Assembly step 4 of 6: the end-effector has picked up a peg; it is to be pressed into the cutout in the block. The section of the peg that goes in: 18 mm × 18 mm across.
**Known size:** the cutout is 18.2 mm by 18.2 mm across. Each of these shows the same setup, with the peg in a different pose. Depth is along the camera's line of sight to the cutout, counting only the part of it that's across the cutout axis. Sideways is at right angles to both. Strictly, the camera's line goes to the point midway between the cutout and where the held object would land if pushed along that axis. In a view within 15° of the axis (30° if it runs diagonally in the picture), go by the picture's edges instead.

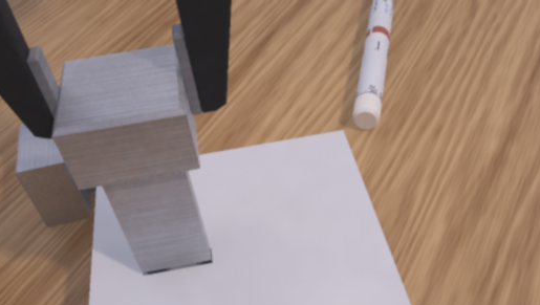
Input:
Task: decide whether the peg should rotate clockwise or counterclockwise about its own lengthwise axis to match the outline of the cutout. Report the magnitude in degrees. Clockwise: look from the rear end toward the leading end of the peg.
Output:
0°
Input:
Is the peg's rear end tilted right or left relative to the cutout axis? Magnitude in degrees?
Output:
0°
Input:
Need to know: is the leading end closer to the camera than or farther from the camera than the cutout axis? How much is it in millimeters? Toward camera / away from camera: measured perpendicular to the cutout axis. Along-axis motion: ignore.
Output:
0 mm
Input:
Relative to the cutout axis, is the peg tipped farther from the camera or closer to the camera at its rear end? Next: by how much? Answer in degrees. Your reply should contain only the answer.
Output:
0°
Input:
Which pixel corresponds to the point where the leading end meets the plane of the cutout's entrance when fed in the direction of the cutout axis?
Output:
(176, 243)

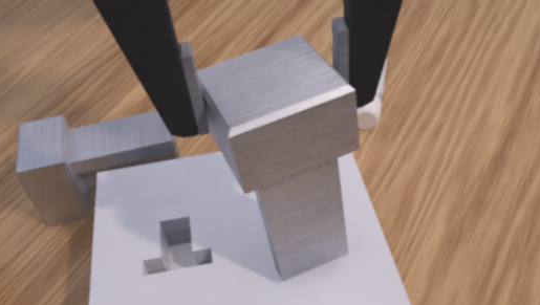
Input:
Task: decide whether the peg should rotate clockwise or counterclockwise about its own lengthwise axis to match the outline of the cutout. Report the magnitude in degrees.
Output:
12° clockwise
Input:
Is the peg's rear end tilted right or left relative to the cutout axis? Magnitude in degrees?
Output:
4° left
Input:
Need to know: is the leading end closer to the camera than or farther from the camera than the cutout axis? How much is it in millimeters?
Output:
12 mm closer
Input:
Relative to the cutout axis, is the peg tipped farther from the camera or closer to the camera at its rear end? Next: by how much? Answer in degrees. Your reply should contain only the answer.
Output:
3° farther
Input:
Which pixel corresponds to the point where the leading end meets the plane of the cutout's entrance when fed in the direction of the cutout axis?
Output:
(302, 249)

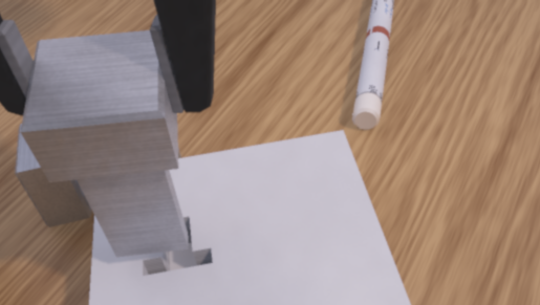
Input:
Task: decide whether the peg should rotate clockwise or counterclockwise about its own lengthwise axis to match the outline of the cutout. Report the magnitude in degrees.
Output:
3° counterclockwise
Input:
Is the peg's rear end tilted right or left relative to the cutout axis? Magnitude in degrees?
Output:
1° right
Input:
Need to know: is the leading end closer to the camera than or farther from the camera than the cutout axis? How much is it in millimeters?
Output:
3 mm farther
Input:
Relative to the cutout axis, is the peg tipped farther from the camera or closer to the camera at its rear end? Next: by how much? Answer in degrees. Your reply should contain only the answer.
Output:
7° closer
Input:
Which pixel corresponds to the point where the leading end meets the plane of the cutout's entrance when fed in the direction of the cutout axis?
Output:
(159, 241)

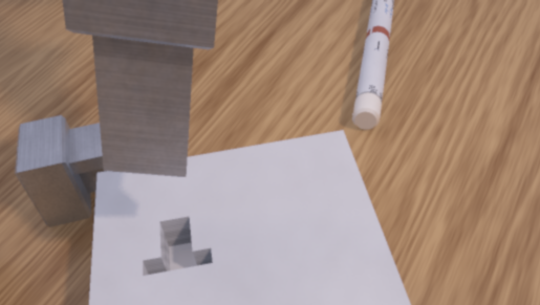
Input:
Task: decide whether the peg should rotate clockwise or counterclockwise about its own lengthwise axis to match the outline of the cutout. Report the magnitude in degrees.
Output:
6° counterclockwise
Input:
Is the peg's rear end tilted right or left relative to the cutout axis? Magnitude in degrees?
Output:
15° right
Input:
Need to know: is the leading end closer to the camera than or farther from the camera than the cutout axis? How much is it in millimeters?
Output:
5 mm farther
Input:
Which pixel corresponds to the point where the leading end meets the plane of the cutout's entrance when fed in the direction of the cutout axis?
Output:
(175, 230)

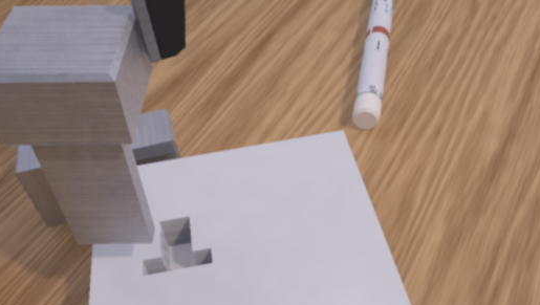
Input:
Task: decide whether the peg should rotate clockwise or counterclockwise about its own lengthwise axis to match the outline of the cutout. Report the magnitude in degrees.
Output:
10° counterclockwise
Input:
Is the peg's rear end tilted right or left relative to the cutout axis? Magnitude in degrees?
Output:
3° right
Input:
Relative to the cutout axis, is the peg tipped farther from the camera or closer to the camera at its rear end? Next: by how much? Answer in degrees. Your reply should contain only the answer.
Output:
2° closer
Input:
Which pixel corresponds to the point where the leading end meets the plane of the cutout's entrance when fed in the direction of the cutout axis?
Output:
(135, 248)

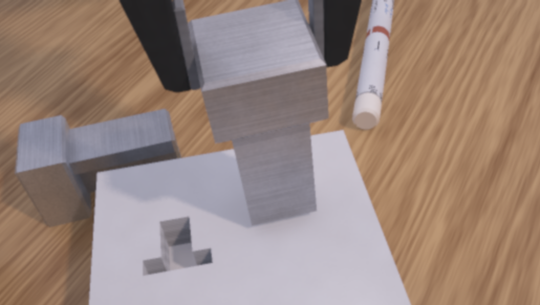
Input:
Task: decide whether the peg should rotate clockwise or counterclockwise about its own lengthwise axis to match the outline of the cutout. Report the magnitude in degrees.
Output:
2° clockwise
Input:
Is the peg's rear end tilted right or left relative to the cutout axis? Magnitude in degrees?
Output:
2° left
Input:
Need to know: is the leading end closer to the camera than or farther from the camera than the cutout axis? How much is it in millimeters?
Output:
7 mm farther
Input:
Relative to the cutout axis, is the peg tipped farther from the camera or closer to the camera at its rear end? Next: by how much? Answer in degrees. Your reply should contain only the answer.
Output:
3° closer
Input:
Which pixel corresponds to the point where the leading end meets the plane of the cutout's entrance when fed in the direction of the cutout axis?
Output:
(278, 201)

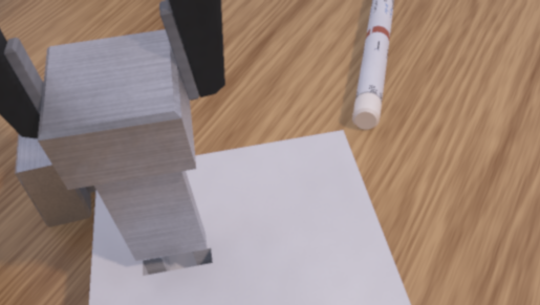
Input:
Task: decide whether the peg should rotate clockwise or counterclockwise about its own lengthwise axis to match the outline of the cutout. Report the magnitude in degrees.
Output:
1° counterclockwise
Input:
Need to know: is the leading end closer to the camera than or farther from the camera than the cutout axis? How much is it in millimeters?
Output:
0 mm
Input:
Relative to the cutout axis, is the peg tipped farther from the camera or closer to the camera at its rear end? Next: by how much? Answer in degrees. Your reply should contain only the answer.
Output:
7° closer
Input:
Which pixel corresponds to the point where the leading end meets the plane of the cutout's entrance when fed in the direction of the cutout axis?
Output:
(176, 243)

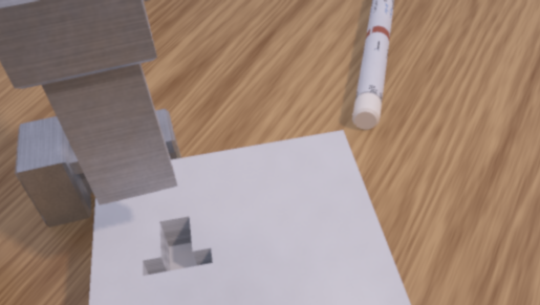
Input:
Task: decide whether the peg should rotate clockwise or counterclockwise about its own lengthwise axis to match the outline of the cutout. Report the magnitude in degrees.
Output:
6° clockwise
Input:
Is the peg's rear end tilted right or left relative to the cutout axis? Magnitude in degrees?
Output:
0°
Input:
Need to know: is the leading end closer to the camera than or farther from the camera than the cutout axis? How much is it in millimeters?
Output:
4 mm farther
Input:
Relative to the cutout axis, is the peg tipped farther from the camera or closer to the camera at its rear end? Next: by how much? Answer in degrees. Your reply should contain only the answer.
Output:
0°
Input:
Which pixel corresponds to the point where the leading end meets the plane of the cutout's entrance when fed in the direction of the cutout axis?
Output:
(160, 237)
